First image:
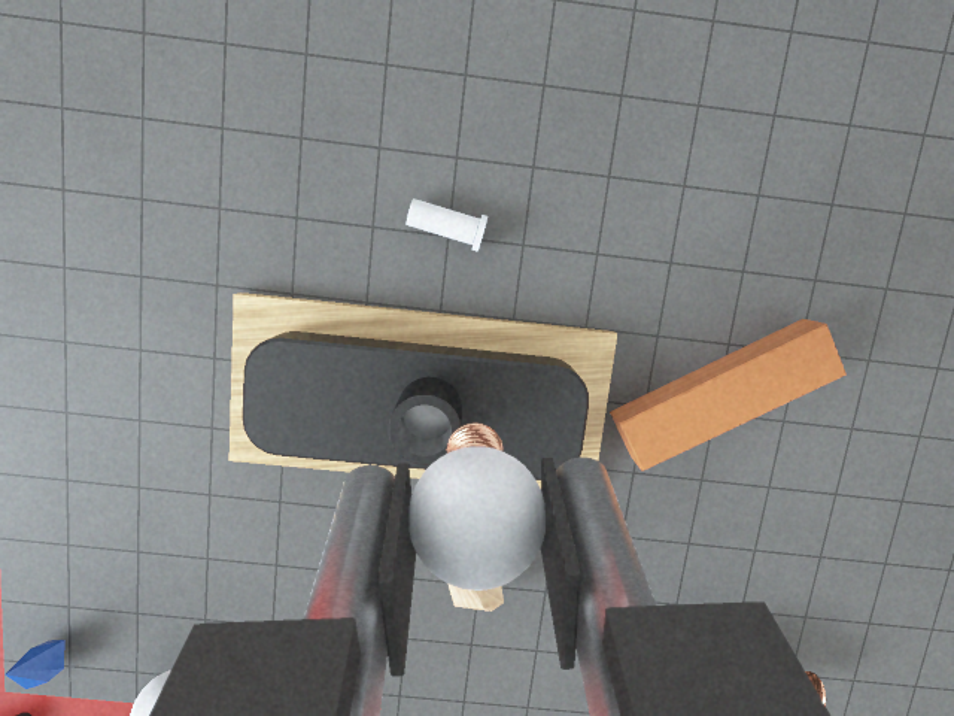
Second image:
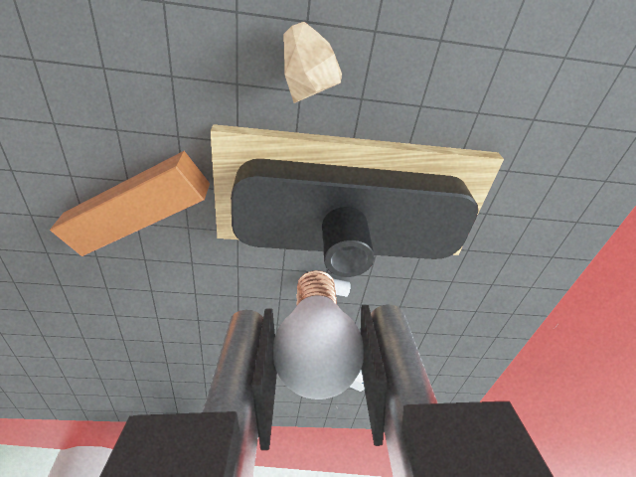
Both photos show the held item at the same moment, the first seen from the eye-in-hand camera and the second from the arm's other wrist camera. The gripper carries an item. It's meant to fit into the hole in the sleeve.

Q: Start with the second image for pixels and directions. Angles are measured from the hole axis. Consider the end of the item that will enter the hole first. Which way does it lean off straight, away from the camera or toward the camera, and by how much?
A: Away from the camera, 7°
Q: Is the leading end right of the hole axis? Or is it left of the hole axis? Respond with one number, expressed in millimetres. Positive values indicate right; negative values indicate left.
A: -13
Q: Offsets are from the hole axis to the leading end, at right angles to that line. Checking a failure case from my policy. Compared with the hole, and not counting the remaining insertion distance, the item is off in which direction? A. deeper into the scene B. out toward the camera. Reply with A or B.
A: B
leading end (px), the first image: (474, 447)
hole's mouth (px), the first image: (424, 430)
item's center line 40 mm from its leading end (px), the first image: (478, 545)
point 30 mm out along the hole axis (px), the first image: (414, 473)
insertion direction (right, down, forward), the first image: [-0.02, -0.19, 0.98]
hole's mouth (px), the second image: (349, 260)
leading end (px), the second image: (316, 284)
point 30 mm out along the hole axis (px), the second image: (357, 321)
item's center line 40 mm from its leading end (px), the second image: (319, 376)
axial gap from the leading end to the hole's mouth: 13 mm
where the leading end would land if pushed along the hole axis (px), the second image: (315, 260)
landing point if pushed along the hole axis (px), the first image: (474, 431)
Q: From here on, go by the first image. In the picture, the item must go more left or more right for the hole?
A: More left
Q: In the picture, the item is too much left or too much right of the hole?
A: Too much right
